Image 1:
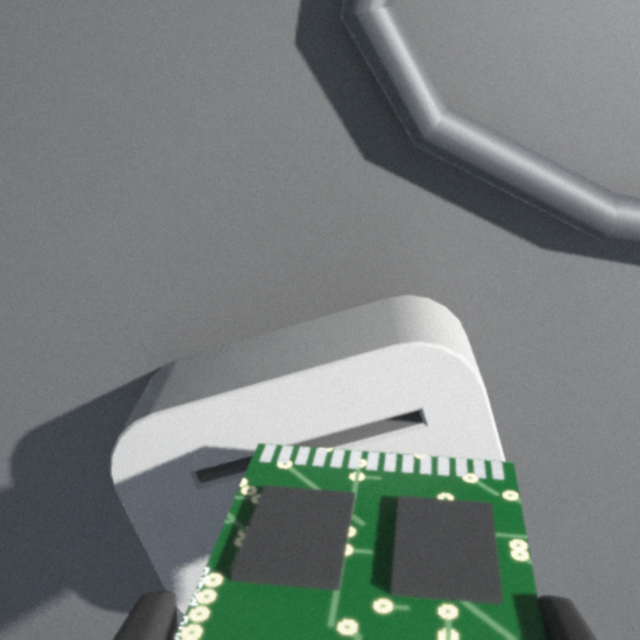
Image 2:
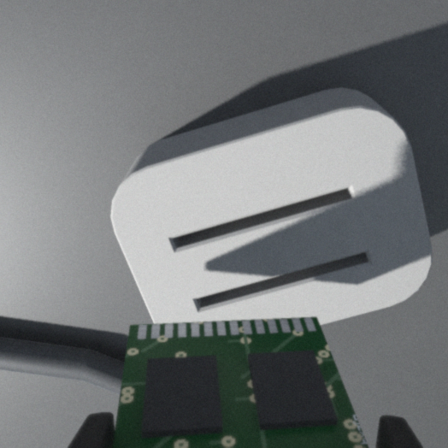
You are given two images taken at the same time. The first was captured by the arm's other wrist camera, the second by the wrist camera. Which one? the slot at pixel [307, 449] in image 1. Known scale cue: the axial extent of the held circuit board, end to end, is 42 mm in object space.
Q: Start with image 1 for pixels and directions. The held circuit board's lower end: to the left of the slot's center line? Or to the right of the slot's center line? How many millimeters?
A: 9.3 mm right
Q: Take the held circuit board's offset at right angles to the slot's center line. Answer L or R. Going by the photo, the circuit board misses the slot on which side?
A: R
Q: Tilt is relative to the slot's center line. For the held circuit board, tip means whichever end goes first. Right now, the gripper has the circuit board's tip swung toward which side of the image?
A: Right
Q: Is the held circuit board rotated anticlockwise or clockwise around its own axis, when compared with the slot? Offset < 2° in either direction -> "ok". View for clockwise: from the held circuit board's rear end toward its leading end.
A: clockwise
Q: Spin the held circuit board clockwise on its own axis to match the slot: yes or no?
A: no
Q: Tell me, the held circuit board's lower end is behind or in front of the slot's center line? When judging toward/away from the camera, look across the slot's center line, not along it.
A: in front
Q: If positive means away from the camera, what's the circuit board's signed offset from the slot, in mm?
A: -3.6 mm
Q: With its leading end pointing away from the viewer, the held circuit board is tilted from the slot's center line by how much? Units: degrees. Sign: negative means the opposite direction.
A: 1
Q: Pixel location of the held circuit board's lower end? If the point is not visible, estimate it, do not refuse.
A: (384, 457)
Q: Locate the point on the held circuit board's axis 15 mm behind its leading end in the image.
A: (374, 539)
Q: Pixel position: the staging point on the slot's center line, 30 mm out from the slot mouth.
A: (289, 630)
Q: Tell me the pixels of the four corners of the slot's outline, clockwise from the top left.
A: (194, 473), (419, 411), (423, 424), (199, 485)
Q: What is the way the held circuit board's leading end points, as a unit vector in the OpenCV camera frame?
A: [0.09, -0.34, 0.94]
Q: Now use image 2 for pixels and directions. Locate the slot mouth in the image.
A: (281, 282)
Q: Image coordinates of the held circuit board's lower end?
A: (225, 324)
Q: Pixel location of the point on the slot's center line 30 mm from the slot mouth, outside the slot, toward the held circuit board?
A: (297, 407)
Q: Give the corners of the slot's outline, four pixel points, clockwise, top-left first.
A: (195, 300), (366, 253), (369, 263), (199, 309)
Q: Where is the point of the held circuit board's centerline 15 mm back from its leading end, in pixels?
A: (233, 388)
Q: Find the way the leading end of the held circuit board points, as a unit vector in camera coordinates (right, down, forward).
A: [-0.12, -0.38, 0.92]
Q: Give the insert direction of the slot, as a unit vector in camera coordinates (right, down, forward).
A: [-0.02, -0.36, 0.93]
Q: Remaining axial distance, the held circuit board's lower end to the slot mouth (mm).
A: 7.3 mm
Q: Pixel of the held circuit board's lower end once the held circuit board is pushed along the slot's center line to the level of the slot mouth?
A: (226, 299)
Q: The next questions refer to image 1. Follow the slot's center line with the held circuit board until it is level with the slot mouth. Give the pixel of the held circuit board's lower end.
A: (382, 425)
